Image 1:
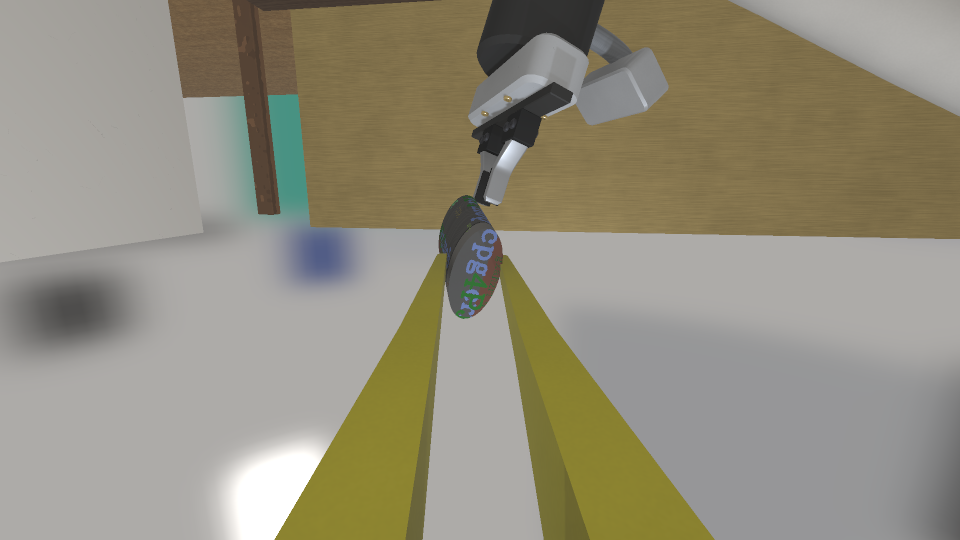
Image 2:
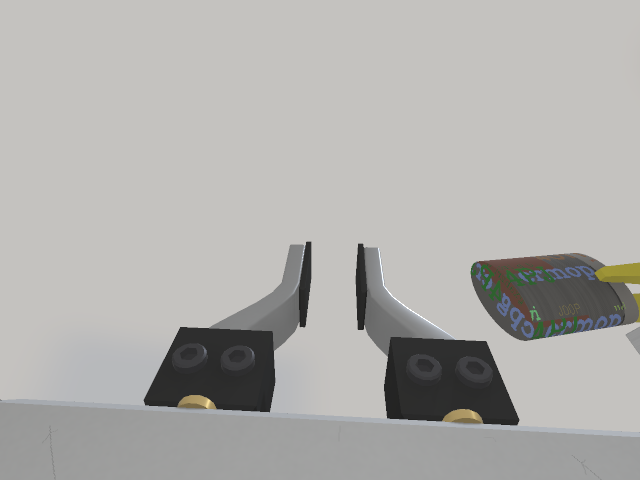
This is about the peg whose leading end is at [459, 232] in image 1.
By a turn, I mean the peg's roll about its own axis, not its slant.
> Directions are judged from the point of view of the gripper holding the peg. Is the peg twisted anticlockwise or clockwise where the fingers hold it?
Clockwise

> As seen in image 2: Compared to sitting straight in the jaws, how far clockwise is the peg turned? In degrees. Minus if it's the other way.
-14

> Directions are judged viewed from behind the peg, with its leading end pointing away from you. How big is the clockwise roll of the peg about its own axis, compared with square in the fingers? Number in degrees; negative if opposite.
14
